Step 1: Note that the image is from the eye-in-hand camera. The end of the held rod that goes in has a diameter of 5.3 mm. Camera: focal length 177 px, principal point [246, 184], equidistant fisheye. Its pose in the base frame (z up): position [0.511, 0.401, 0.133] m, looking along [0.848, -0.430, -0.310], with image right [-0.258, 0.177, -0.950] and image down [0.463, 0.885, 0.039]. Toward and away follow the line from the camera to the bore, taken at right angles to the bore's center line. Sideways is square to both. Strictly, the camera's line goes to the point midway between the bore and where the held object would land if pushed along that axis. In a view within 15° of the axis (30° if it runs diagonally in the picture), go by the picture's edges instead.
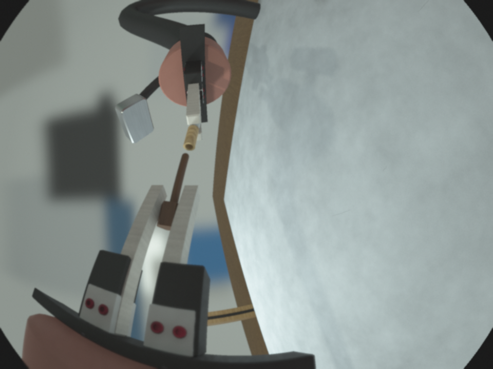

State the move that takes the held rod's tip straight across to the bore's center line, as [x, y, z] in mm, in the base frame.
[-7.5, 0.3, -2.0]
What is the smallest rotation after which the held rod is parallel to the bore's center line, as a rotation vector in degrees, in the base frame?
[-3, 0, 1]
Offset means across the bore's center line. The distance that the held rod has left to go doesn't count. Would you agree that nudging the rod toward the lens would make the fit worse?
No
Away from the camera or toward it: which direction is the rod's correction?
Toward the camera.
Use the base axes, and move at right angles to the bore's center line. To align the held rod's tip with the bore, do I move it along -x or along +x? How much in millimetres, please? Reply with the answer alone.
-x, 7.5 mm
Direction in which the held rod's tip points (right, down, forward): [0.04, -0.88, 0.47]
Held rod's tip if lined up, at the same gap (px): [189, 147]
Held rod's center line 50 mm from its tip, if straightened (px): [173, 225]
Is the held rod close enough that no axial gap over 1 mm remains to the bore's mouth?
Yes
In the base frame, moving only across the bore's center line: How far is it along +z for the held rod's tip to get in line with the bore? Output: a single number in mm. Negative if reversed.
-2.0
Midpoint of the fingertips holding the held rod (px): [175, 189]
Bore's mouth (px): [189, 146]
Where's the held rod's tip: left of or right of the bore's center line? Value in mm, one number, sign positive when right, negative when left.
-0.8
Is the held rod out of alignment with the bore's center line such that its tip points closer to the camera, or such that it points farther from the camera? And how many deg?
Closer, 1.5 deg
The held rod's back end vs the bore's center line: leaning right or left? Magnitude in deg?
Left, 2.8 deg
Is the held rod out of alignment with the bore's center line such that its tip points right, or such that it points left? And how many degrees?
Right, 2.8 deg
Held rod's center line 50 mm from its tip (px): [169, 225]
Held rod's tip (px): [186, 153]
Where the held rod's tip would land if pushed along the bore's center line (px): [186, 153]
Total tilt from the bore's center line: 3.2 deg
